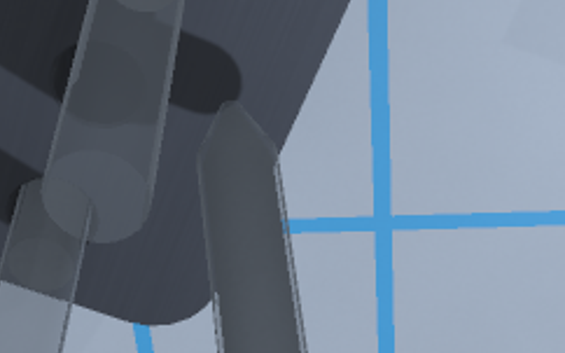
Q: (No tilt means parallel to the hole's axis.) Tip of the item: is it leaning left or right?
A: Left.
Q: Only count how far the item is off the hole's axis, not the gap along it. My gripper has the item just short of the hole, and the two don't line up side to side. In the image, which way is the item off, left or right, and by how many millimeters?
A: Right, 14.0 mm
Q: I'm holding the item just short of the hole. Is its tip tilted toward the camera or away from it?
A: Toward the camera.
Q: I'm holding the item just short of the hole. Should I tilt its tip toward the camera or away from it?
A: Away from the camera.
